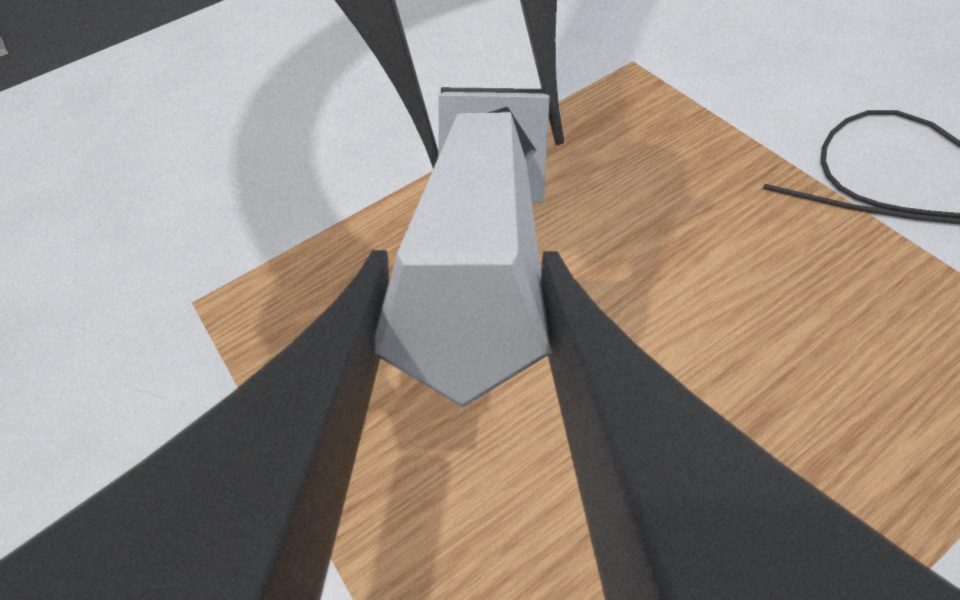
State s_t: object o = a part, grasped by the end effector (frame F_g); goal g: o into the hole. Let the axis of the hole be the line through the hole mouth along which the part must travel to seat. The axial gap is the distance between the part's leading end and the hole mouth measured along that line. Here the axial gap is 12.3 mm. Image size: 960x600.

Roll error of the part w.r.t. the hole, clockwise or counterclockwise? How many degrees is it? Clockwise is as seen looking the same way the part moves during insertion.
16.3° clockwise
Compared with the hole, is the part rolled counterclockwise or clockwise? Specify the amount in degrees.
16.3° clockwise
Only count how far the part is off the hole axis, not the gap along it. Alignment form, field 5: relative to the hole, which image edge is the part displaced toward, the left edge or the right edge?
Left edge
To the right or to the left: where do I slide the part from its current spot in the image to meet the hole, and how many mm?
To the right, 2.3 mm
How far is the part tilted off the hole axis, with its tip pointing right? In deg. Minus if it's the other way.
0.5
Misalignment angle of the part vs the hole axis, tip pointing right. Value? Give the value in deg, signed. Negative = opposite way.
0.5
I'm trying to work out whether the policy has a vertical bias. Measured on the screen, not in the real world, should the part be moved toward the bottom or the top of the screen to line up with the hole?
Bottom
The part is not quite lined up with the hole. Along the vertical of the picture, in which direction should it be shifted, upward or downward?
Downward
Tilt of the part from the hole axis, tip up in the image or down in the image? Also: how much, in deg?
5.2° up
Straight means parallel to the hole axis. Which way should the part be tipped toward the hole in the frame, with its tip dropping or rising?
dropping
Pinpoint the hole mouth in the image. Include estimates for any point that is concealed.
(492, 150)
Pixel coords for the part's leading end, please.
(484, 148)
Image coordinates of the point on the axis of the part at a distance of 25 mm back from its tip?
(482, 167)
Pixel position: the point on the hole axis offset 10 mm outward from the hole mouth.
(492, 153)
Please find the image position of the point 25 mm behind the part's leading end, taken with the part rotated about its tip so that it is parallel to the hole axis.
(483, 159)
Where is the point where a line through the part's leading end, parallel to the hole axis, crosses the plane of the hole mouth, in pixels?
(485, 144)
